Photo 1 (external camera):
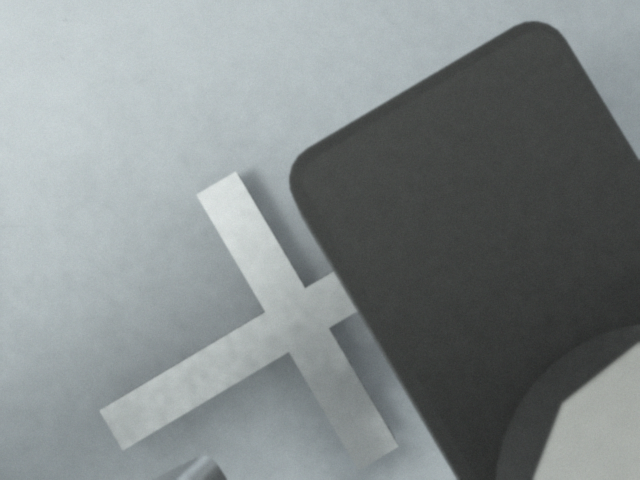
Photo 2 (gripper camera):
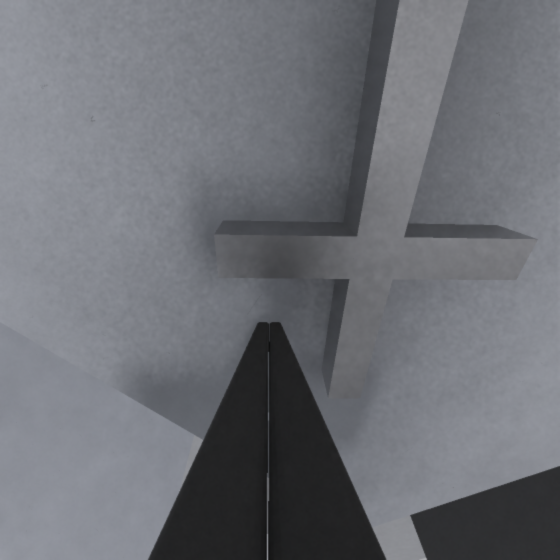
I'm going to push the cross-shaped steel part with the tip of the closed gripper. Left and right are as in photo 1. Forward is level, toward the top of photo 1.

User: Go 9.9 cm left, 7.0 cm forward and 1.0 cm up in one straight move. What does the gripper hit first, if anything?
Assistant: The cross-shaped steel part
